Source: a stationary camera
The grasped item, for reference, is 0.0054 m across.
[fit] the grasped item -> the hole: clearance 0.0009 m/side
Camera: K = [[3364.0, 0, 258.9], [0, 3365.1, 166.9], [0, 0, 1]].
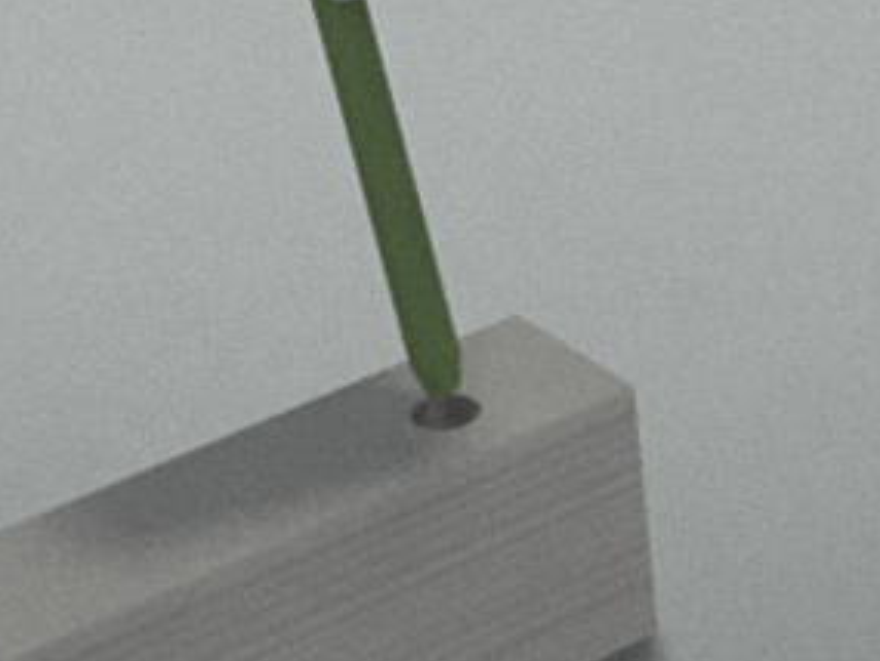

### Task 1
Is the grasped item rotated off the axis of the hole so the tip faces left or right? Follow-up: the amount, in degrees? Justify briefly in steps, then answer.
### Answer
Tip at [443, 391]
30 mm back along its center line: [366, 105]
If it were straight, that would be at [410, 123]
The difference has a component of 41.2 px left
At about 10.19 px/mm, that's 41.2 / 10.19 = 4.0 mm
Its top leans asin(4.0 / 30) = 8° that way, so its tip points right
Answer: 8° right
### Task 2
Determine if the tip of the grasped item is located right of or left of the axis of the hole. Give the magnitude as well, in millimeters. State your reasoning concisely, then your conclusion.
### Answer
Tip at [443, 391], hole at [445, 412]
Gap along the axis ≈ 2.5 mm
Pushed straight in, it lands at [446, 412]
Its miss has a component of 1.1 px right
Scale that way ≈ 9.91 px/mm
Offset = 1.1 / 9.91 = 0.1 mm
Answer: 0.1 mm right
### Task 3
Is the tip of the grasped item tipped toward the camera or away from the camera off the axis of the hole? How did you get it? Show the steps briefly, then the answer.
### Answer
If it were straight, the grasped item would be seen about 60° from end-on
It's seen about 79° from end-on
Its top leans 79 - 60 = 19° away from the camera, so its tip points toward the camera
Answer: Toward
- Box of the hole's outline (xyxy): [409, 394, 481, 431]
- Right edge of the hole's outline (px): [481, 408]
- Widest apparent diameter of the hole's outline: 72 px
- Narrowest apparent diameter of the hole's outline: 36 px
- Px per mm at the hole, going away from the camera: 5.0
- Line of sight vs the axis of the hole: 60°
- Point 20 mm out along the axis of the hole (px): [423, 237]
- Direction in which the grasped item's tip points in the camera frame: [0.26, 0.96, 0.11]
